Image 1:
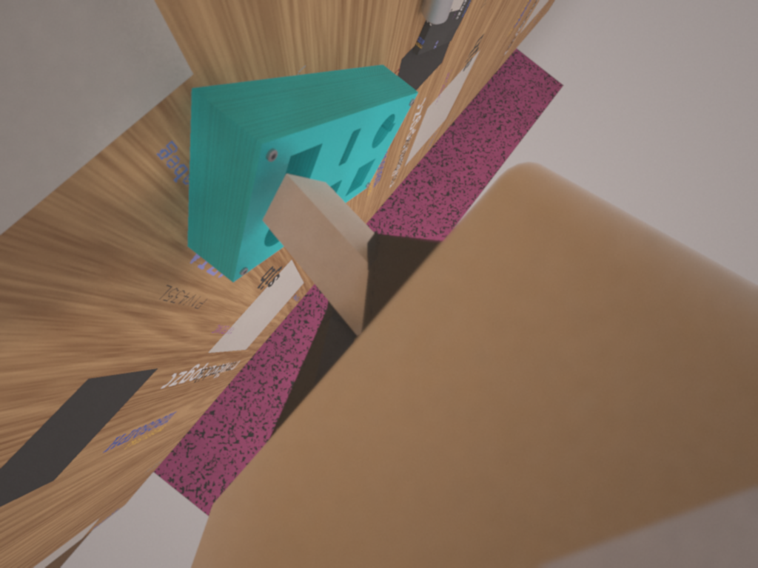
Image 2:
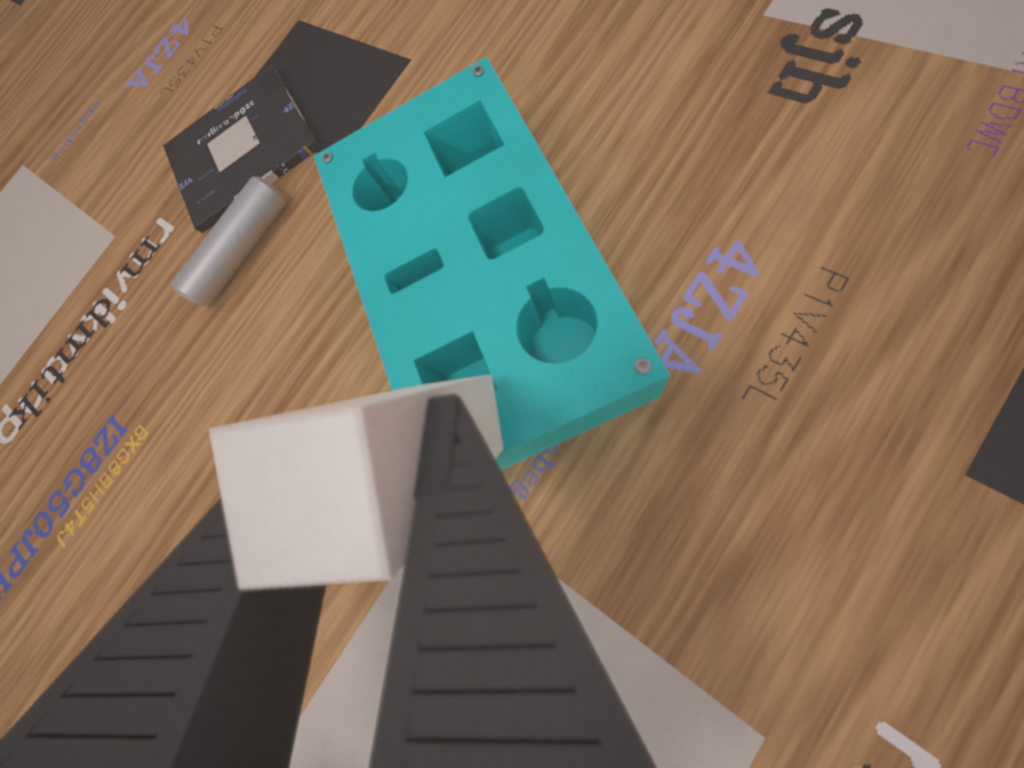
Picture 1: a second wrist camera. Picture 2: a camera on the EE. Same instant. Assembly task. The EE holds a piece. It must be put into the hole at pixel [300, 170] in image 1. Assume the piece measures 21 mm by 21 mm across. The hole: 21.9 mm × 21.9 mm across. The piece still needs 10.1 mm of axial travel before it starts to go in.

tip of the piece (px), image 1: (294, 199)
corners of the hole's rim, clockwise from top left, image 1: (290, 156), (322, 143), (308, 182), (278, 198)
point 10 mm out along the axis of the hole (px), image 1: (318, 185)
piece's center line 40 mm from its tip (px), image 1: (357, 270)
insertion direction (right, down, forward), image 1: [-0.78, -0.62, 0.01]
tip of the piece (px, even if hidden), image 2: (462, 416)
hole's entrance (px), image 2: (454, 374)
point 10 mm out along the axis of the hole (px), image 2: (442, 365)
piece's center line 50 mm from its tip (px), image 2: (376, 461)
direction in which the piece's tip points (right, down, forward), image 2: [0.17, -0.08, 0.98]
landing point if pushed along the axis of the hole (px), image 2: (473, 422)
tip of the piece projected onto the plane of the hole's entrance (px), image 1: (274, 183)

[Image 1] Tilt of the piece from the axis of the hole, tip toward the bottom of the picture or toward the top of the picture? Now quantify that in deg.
up, 8°

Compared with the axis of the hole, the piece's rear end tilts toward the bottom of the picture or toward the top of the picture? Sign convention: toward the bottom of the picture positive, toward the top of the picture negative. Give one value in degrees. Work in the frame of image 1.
8

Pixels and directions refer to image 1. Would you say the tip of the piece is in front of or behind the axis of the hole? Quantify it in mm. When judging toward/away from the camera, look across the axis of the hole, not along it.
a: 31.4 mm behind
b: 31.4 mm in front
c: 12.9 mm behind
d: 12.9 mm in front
d

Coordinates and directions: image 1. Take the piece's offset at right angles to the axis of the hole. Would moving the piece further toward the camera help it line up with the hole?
No

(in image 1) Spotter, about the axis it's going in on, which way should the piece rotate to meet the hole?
Counterclockwise

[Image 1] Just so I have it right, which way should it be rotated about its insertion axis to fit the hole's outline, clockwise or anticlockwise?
Anticlockwise

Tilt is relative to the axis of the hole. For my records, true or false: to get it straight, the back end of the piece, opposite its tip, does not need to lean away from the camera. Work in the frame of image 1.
False

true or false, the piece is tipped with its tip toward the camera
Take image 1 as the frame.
false

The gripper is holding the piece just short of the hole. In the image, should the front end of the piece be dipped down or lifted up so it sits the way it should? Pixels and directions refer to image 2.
down

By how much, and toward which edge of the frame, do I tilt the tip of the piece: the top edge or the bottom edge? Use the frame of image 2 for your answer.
19° toward the bottom edge

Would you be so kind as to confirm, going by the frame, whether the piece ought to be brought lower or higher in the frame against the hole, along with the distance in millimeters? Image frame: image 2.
Higher, 15.5 mm

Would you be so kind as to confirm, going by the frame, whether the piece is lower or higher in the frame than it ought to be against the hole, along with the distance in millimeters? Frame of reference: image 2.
Lower, 15.5 mm
